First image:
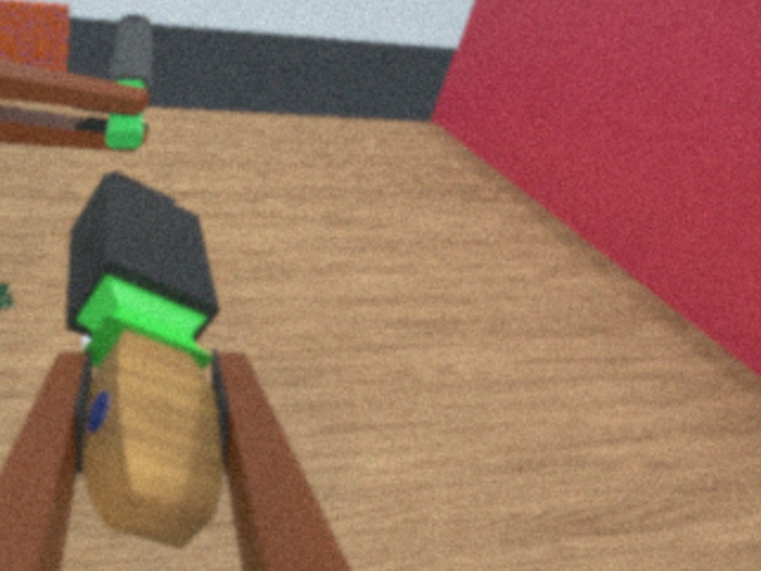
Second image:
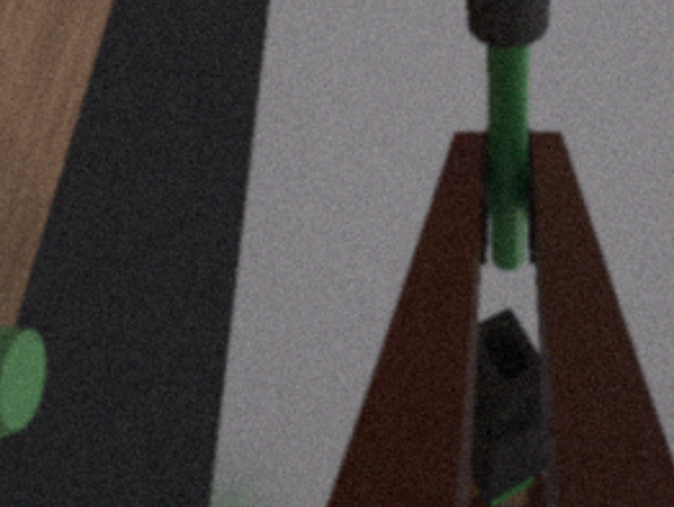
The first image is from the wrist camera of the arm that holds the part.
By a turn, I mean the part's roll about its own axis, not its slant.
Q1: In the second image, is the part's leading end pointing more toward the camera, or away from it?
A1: Toward
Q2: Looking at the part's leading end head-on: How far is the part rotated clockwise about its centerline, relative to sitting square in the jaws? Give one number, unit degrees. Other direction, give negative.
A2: -30.1
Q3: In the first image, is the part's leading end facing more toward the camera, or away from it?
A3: Away
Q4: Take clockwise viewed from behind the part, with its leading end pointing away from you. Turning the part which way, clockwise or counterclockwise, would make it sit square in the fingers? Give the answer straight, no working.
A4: Counterclockwise
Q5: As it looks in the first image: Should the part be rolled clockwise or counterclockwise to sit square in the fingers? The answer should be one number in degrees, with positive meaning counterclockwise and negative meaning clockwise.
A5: 30.1
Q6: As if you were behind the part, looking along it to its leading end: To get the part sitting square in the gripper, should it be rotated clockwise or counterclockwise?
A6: Counterclockwise
